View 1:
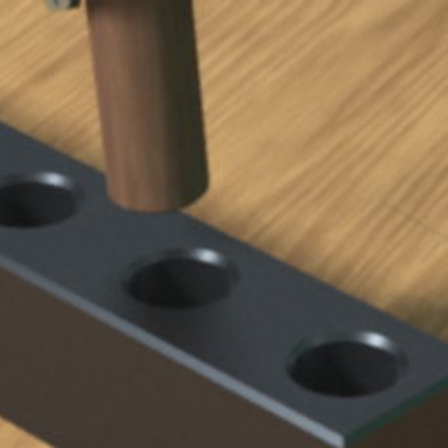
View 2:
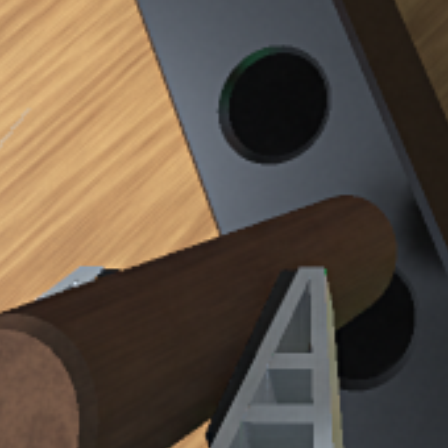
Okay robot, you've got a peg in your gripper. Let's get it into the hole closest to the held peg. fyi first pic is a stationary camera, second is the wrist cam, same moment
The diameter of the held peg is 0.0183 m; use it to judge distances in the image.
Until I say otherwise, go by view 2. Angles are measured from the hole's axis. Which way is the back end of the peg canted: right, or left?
It's canted left.
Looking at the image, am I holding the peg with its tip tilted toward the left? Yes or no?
No
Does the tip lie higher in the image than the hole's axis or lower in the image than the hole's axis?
Higher
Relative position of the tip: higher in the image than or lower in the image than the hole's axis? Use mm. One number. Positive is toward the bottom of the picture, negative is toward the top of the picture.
-13.2
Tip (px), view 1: (159, 190)
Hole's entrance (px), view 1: (180, 278)
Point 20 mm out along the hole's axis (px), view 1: (175, 177)
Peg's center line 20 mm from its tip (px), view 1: (148, 89)
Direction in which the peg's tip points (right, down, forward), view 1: [0.04, 0.76, 0.64]
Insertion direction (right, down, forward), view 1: [-0.01, 0.78, 0.63]
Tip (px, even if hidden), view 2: (344, 253)
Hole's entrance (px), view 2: (359, 322)
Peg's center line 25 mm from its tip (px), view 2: (263, 295)
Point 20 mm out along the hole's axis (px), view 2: (310, 364)
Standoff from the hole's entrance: 10.6 mm
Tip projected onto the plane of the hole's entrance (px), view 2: (367, 240)
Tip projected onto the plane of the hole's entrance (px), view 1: (162, 242)
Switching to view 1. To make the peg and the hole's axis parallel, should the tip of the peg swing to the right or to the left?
Left
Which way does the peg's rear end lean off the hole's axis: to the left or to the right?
Left
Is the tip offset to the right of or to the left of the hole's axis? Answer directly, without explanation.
Left
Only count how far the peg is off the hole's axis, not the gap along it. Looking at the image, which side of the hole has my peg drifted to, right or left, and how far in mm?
Left, 3.0 mm
